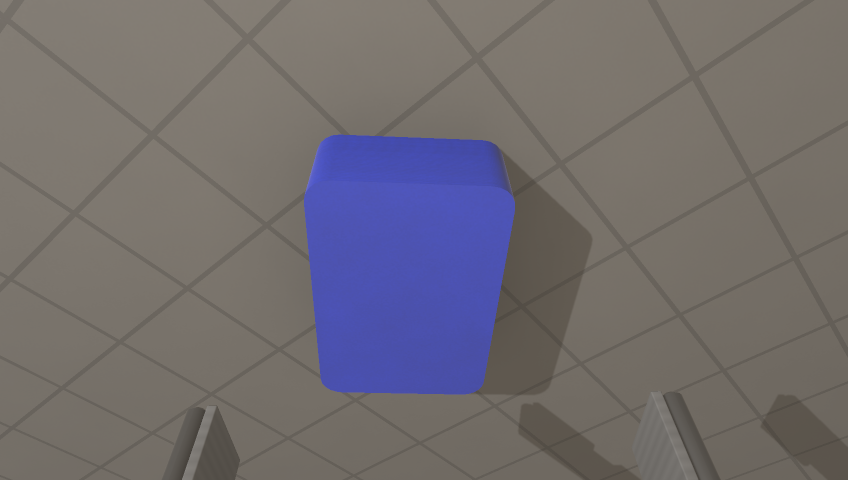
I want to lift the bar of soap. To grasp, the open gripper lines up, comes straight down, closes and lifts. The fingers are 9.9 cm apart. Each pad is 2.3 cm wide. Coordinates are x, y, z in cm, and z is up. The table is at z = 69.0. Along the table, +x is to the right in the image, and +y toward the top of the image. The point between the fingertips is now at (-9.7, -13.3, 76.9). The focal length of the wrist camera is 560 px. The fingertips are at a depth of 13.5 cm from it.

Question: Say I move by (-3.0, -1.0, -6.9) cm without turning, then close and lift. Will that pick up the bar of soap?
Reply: No.
